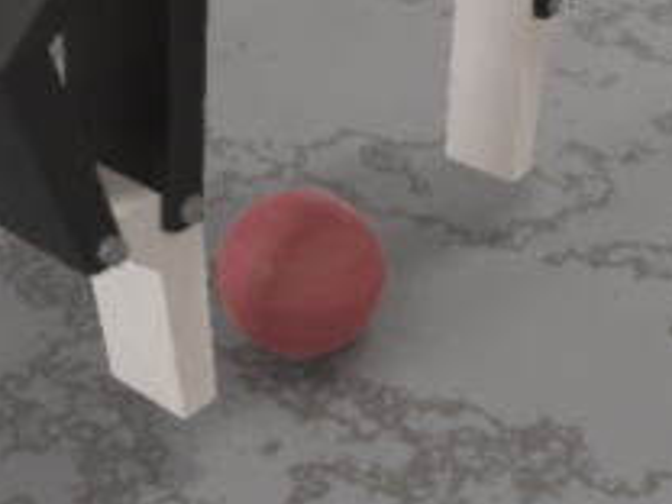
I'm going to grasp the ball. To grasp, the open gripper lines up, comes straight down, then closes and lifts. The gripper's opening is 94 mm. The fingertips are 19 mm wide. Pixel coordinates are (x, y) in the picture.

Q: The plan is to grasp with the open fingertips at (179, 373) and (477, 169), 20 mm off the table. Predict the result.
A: It's held firmly, and lifts cleanly.
